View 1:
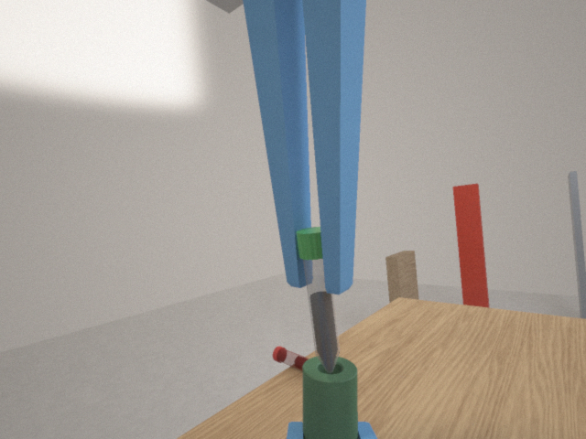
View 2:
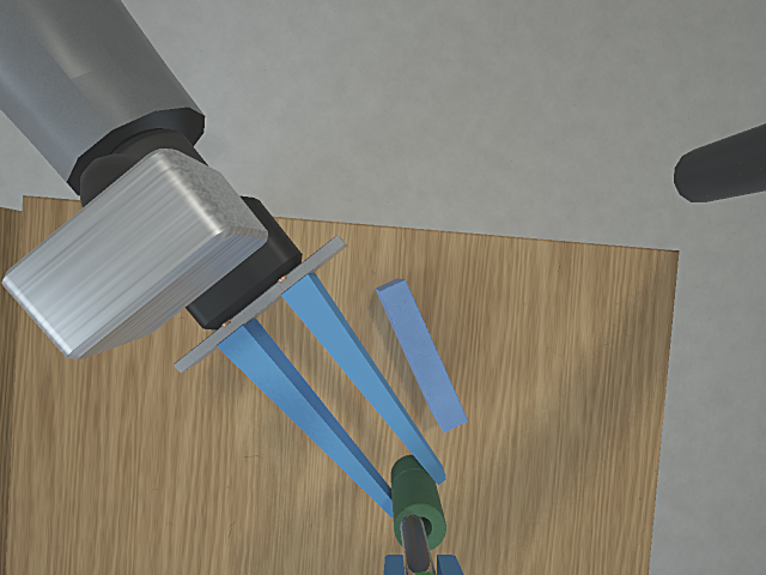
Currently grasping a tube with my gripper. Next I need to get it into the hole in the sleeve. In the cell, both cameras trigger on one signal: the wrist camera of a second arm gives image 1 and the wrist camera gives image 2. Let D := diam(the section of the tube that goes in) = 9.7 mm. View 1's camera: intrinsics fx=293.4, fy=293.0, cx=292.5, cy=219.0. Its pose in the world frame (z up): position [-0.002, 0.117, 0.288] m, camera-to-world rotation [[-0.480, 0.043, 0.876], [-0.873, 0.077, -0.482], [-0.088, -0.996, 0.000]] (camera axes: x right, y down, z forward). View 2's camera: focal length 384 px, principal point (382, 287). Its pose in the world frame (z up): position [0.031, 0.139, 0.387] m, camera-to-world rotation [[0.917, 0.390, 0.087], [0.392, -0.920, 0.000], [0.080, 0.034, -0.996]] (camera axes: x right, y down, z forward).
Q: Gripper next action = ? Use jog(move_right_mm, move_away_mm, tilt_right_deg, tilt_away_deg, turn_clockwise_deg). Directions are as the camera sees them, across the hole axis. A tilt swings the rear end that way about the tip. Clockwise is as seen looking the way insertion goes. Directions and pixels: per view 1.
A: jog(0.0, 9.2, 6, 10, 0)
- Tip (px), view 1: (329, 371)
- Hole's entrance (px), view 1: (329, 367)
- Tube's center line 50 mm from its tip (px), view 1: (315, 249)
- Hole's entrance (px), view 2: (420, 529)
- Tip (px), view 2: (410, 516)
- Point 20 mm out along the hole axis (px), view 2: (426, 566)
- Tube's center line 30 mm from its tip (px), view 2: (417, 557)
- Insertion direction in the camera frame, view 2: [-0.02, -0.10, 1.00]
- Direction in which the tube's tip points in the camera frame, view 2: [-0.02, 0.11, 0.99]
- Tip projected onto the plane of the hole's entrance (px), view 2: (409, 512)
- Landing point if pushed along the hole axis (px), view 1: (329, 378)
